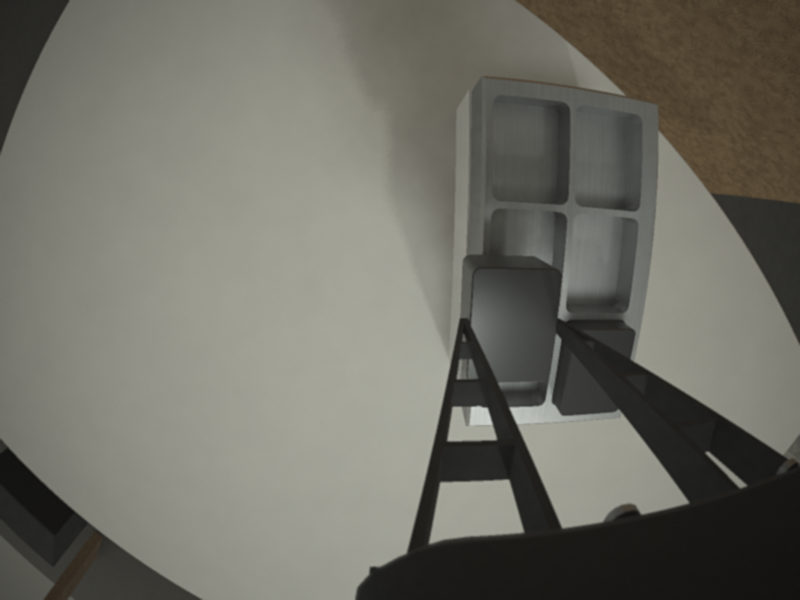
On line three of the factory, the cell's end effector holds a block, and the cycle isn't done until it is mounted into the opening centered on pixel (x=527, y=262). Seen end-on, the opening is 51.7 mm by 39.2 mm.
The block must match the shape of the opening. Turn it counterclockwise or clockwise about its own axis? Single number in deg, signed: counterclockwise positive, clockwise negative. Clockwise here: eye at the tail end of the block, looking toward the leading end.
0
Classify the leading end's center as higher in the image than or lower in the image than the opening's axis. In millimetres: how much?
Lower, 20.5 mm
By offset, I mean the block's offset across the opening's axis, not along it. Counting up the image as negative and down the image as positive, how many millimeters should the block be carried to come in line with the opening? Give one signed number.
-20.5 mm
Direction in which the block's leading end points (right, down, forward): [0.02, -0.27, 0.96]
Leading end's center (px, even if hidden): (499, 306)
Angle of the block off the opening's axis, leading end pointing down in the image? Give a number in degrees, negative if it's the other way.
0
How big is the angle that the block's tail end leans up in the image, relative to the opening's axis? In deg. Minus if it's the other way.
0
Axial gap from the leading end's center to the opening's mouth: 7.0 mm
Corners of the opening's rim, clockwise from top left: (491, 207), (567, 212), (558, 313), (485, 312)
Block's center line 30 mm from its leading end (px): (514, 327)
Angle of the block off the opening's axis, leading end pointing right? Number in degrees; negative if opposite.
0
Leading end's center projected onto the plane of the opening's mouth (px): (496, 302)
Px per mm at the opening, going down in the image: 2.0
